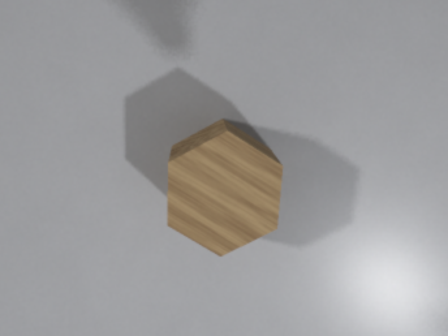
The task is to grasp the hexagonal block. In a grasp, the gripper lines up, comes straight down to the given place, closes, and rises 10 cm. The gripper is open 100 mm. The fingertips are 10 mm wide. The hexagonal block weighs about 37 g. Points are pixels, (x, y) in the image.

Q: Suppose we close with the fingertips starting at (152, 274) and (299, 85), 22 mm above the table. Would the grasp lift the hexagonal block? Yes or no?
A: Yes
